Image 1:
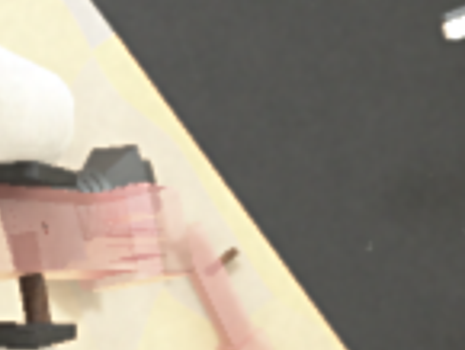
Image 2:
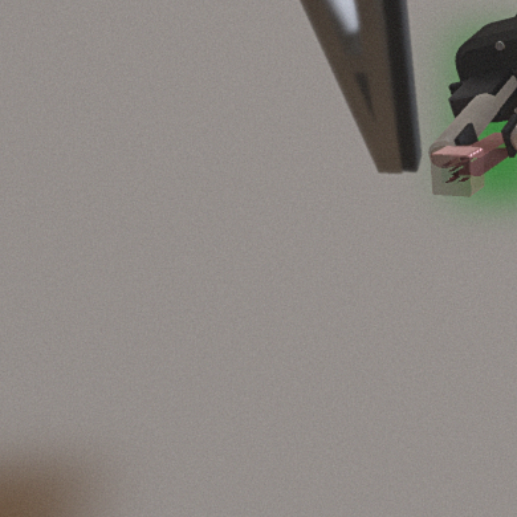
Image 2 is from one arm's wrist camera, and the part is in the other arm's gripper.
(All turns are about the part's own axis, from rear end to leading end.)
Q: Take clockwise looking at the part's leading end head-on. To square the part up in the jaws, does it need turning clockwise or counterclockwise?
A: counterclockwise
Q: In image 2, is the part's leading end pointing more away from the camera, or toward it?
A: toward
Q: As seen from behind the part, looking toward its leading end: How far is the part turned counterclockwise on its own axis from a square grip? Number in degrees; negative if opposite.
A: 11.6
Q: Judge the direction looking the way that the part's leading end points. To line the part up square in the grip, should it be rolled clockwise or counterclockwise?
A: clockwise
